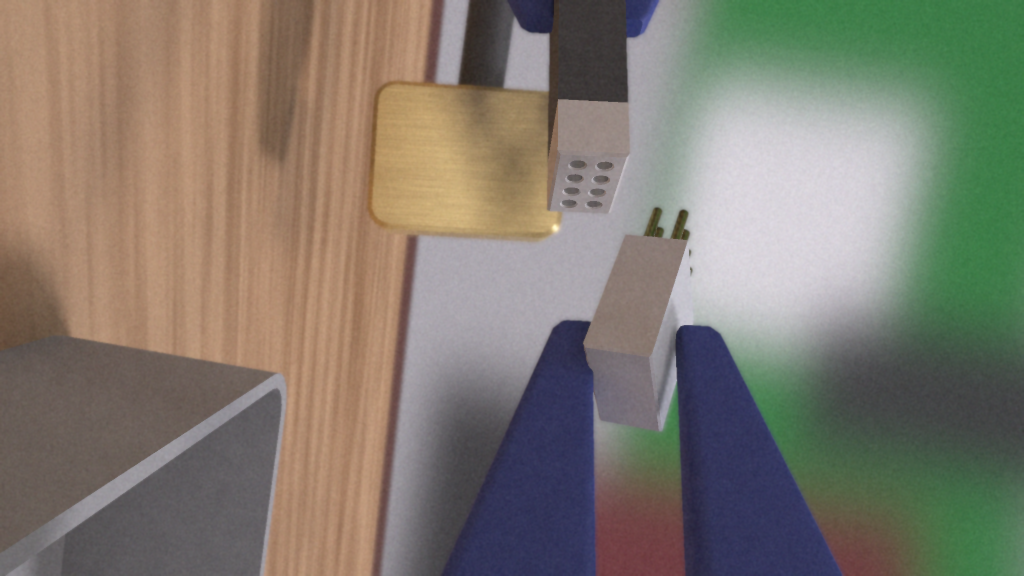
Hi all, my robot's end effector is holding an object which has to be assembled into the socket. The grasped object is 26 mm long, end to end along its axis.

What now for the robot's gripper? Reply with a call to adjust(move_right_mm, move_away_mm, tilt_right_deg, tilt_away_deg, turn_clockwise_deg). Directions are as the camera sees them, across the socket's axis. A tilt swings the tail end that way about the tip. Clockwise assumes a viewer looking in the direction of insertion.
adjust(-11.5, -5.9, 16, 20, 18)
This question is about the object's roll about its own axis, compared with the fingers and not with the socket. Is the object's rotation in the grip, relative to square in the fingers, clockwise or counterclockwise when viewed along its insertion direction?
Counterclockwise
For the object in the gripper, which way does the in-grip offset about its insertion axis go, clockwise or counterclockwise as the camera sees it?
counterclockwise
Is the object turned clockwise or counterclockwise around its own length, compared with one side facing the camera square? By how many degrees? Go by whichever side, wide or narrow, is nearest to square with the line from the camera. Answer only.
counterclockwise, 17 degrees
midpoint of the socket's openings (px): [585, 186]
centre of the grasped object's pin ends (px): [673, 240]
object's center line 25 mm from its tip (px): [625, 384]
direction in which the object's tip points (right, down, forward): [0.34, -0.72, 0.61]
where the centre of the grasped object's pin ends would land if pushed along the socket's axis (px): [671, 203]
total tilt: 25 degrees
